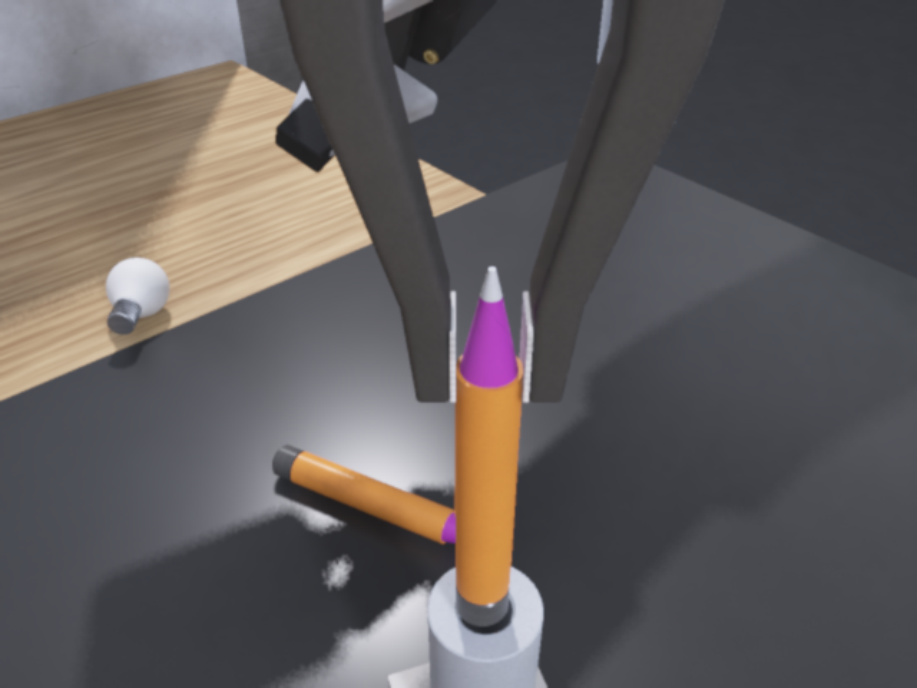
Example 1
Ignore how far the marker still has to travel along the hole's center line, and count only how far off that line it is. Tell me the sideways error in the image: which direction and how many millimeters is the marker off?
Left, 1 mm
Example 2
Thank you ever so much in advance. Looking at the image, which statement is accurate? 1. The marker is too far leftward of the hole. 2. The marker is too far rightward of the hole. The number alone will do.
1
